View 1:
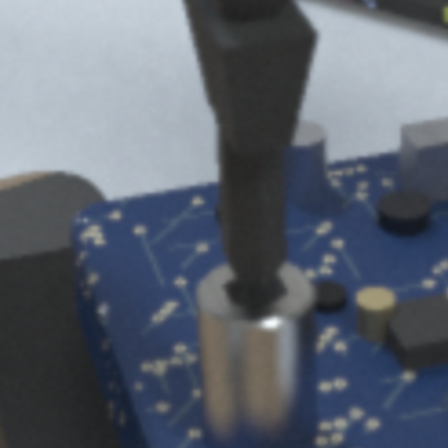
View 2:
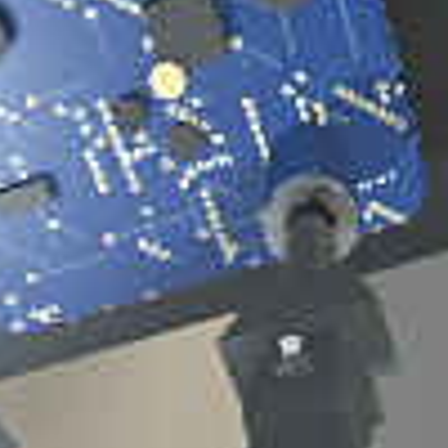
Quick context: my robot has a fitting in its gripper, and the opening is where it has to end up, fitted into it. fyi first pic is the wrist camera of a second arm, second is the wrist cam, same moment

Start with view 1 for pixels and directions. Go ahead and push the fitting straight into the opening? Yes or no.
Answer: Yes. It's lined up and straight, so slide it straight in.

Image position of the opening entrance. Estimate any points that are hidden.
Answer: [255, 289]

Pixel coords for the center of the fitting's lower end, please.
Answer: [255, 271]

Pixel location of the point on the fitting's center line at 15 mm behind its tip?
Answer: [249, 132]

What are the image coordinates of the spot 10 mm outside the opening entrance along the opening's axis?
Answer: [252, 199]

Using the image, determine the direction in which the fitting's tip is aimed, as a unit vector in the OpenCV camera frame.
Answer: [0.03, 0.91, 0.41]

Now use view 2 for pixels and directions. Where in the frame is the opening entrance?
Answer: [310, 225]

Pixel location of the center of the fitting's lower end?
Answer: [310, 232]

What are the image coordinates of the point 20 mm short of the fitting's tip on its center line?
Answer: [309, 316]

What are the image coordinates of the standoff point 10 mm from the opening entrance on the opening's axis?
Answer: [310, 263]

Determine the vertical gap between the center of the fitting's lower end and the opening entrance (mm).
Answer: 2.0

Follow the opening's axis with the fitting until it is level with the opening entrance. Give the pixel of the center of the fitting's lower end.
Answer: [310, 224]

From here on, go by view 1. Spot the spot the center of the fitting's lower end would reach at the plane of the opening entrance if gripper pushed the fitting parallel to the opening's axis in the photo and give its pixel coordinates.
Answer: [255, 289]
